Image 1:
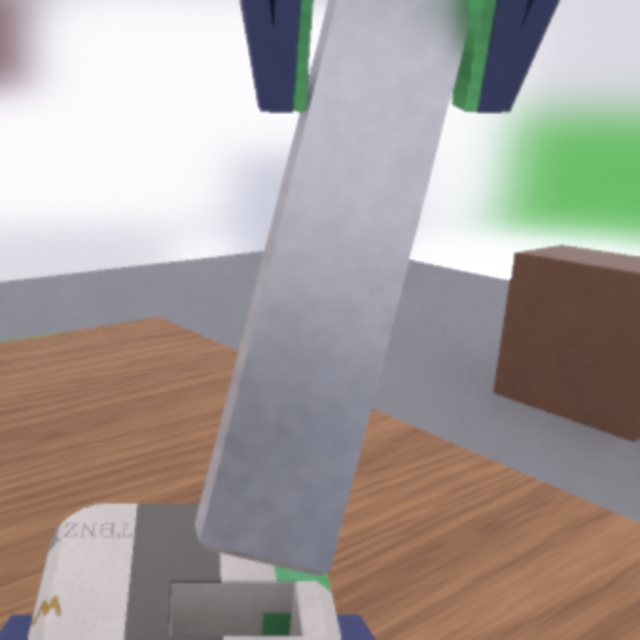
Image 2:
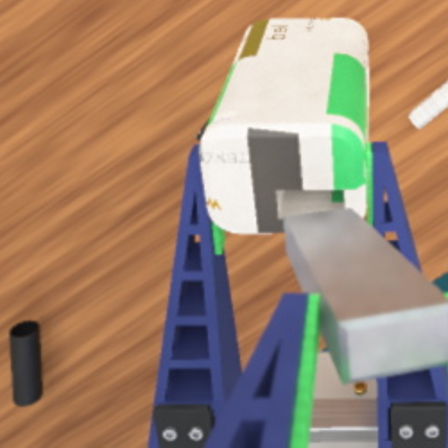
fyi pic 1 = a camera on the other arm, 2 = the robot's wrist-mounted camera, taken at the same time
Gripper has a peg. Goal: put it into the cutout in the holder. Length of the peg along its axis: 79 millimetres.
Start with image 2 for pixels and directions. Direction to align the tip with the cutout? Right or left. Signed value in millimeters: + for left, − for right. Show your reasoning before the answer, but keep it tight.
Tip at (318, 228), cutout at (310, 204)
Gap along the axis ≈ 9.7 mm
Pushed straight in, it lands at (321, 203)
Its miss has a component of 10.3 px right
Scale that way ≈ 3.73 px/mm
Offset = 10.3 / 3.73 = 2.8 mm
Answer: +2.8

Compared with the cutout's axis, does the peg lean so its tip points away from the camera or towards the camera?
away

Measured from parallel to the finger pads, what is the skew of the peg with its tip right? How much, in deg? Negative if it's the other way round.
-14

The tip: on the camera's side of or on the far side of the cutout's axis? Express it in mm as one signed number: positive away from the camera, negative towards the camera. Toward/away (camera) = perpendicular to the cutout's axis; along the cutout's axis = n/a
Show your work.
Image 2: tip at (318, 228), cutout at (310, 204)
Image 1: tip at (257, 555), cutout at (234, 607)
Let g be the gap along the axis, d the offset away from image 2's camera, and s the offset to the right in image 2
s ≈ 2.8 mm
In image 2 it looks 5.6 mm out along the axis: 0.64 g + 0.77 d - 0.01 s = 5.6
In image 1 it looks 6.8 mm out along the axis: 0.66 g - 0.75 d - 0.06 s = 6.8
Solving: g = 9.7 mm, d = -0.8 mm
Answer: -0.8

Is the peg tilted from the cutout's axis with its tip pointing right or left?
left

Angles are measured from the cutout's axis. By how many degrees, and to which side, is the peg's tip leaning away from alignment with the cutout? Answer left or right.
10 degrees, left
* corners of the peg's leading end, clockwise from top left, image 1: (200, 535), (307, 560), (318, 576), (204, 549)
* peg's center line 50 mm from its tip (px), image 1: (349, 194)
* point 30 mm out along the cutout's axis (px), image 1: (241, 433)
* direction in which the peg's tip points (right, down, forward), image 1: [-0.25, 0.97, 0.01]
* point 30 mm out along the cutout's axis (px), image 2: (299, 291)
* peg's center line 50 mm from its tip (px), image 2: (359, 286)
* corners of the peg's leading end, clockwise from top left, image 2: (287, 219), (347, 211), (349, 237), (289, 246)
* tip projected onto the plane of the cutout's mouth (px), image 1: (254, 605)

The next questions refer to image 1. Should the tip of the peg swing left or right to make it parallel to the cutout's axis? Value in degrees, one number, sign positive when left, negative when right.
-11
